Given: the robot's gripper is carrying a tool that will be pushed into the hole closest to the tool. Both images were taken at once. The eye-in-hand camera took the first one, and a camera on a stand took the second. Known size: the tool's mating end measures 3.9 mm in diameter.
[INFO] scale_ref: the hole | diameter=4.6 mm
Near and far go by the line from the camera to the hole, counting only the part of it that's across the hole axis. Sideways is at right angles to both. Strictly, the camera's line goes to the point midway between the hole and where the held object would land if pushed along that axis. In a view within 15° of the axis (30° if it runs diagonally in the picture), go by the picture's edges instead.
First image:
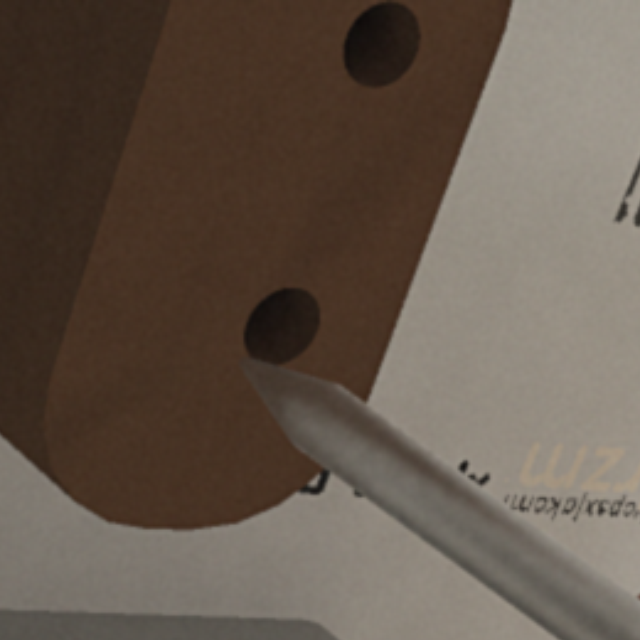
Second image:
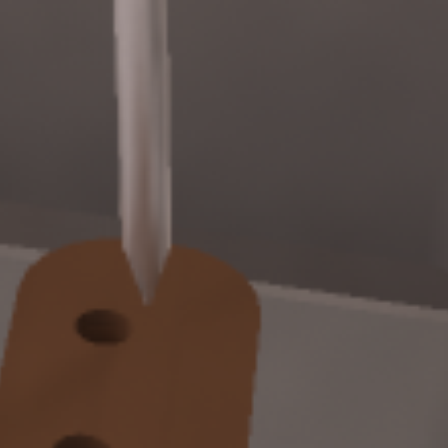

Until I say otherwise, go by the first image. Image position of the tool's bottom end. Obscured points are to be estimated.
(243, 361)

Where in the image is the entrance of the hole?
(282, 326)

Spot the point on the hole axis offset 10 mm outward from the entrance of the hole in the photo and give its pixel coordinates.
(397, 417)

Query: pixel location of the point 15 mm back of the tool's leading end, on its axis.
(444, 507)

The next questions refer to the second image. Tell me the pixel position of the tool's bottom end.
(148, 302)

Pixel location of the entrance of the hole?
(103, 326)

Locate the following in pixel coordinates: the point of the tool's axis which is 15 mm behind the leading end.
(144, 141)

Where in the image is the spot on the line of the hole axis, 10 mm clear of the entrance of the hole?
(112, 223)

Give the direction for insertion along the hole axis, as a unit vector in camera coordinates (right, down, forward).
[-0.04, 0.74, 0.68]

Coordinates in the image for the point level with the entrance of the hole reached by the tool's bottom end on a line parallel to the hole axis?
(146, 321)

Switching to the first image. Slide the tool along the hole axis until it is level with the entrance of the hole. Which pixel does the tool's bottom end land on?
(222, 344)

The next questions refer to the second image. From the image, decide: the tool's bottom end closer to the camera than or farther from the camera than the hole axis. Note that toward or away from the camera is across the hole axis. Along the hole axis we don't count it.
farther

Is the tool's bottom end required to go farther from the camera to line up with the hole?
no

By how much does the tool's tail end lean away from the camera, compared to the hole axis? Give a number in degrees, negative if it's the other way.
+1

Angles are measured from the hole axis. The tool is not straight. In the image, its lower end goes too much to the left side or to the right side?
right

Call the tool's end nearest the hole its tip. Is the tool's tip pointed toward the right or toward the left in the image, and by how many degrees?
Toward the right, 6°

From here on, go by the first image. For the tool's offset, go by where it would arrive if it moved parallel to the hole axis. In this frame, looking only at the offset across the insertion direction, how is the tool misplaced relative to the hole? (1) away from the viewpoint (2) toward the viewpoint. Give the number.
2
